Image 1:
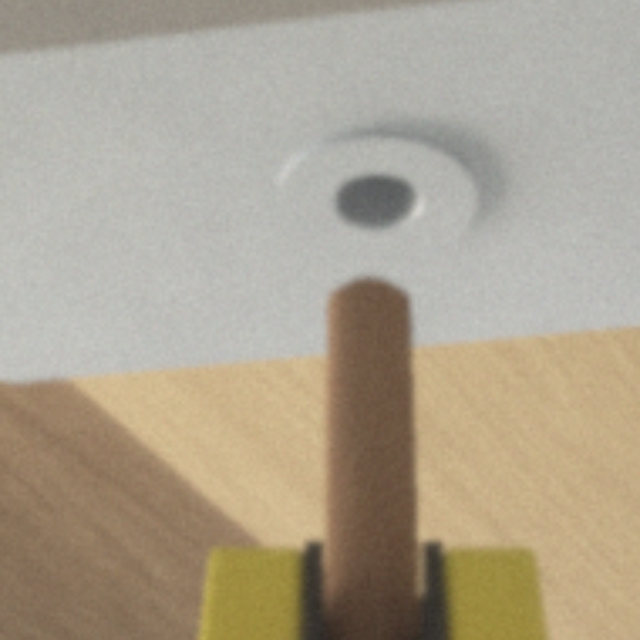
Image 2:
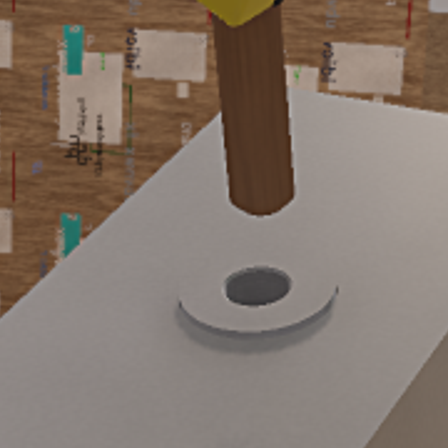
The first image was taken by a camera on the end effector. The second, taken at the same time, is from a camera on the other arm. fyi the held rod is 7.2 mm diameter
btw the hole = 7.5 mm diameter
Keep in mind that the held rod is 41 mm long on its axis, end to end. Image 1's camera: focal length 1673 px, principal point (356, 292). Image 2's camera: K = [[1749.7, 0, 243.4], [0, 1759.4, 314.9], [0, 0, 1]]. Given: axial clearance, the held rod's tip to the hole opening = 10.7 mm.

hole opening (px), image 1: (377, 203)
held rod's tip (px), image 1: (368, 293)
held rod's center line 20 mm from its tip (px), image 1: (371, 501)
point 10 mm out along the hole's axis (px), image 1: (378, 294)
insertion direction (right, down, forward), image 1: [0.00, -0.82, 0.57]
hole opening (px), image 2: (257, 286)
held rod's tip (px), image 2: (263, 204)
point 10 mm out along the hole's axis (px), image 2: (250, 210)
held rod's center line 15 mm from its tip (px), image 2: (252, 82)
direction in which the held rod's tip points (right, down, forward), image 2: [0.08, 0.82, 0.56]
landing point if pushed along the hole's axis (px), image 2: (269, 285)
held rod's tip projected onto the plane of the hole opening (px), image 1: (368, 194)

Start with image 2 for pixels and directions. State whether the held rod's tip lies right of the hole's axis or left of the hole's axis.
right

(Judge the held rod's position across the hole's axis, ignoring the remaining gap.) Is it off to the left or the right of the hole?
right

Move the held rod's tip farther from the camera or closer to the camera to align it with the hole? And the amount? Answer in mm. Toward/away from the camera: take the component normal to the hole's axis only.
0.1 mm farther

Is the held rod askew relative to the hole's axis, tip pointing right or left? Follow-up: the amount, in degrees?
0.2° right
